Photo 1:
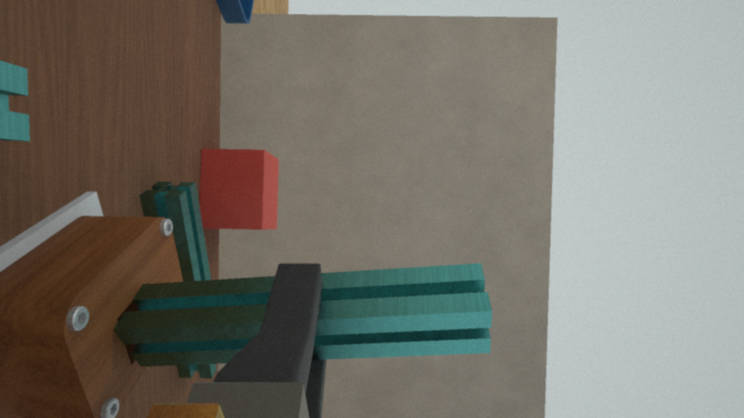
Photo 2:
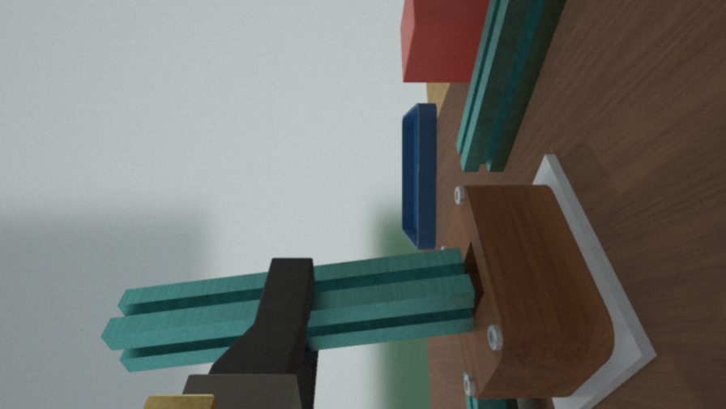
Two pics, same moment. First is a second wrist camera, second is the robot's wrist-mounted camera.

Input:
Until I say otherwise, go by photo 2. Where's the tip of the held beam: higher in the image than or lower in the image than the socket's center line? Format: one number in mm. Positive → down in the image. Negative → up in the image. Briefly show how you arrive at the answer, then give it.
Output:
Tip at x=466, y=289, socket at x=470, y=282
Gap along the axis ≈ 1.9 mm
Pushed straight in, it lands at x=471, y=288
Its miss has a component of 6.8 px down in the image
Scale that way ≈ 3.01 px/mm
Offset = 6.8 / 3.01 = 2.3 mm
So: +2.3

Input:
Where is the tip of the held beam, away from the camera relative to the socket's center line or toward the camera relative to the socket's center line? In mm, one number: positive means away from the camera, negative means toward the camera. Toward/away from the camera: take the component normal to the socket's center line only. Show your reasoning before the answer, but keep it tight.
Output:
Photo 2: tip at x=466, y=289, socket at x=470, y=282
Photo 1: tip at x=141, y=324, socket at x=139, y=322
Let g be the gap along the axis, d the offset away from photo 2's camera, and s the offset downward in photo 2
s ≈ 2.3 mm
In photo 2 it looks 1.7 mm out along the axis: 0.96 g + 0.26 d = 1.7
In photo 1 it looks 0.6 mm across the axis (down is positive): -0.99 d + 0.16 s = 0.6
Solving: g = 1.8 mm, d = -0.2 mm
So: -0.2

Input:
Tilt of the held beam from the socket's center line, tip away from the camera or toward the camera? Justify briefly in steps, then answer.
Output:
If it were straight, the held beam would be seen about 75° from end-on
It's seen about 80° from end-on
Its rear end leans 80 - 75 = 5° away from the camera, so its tip points toward the camera
So: Toward

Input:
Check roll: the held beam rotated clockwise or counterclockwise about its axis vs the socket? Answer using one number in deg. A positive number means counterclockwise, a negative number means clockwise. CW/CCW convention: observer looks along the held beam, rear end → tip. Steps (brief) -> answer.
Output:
Across its tip, its midline runs from x=459, y=268 to x=473, y=312
Matched to the socket, that would run from x=459, y=264 to x=473, y=315
So it's rolled about 11° counterclockwise
So: +11

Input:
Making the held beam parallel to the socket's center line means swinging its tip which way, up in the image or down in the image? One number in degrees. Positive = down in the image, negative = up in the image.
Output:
+6
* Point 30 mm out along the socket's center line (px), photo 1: x=223, y=325
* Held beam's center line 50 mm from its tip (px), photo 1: x=279, y=317
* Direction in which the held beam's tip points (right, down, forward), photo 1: [-0.99, 0.08, 0.11]
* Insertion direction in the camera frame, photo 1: [-1.00, -0.02, 0.02]
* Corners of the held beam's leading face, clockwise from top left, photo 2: x=459, y=247, x=474, y=291, x=472, y=332, x=459, y=287
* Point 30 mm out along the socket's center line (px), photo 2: x=383, y=283
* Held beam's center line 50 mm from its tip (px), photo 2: x=320, y=306
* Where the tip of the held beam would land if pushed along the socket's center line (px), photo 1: x=136, y=324

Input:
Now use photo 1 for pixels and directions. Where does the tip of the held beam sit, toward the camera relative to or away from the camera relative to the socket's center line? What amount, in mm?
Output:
Toward, 2.2 mm

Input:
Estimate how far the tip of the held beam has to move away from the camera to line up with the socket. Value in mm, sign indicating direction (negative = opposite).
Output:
+2.2
